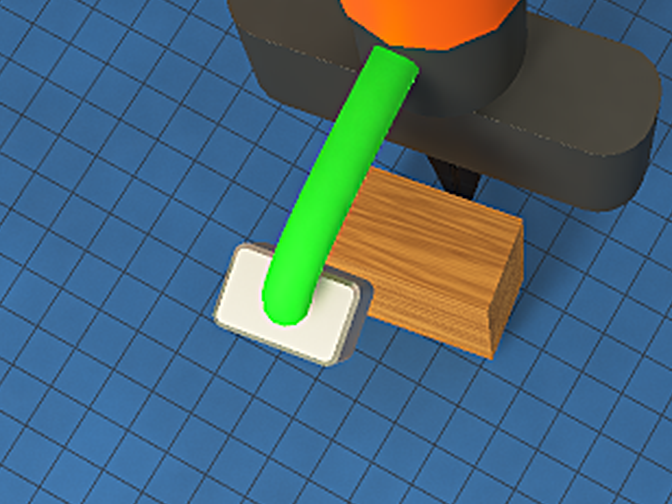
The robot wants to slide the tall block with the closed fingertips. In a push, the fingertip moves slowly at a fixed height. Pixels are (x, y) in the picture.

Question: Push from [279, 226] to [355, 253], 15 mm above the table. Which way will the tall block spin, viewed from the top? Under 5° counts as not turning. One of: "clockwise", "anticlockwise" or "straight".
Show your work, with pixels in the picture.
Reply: In the picture, it goes mostly right.
The center of mass is at [421, 262]. Projected to the push's height, it's at [425, 278].
The push's line passes through the center of mass.
Pushing right, through the center of mass, slides it with almost no turn.
Answer: straight
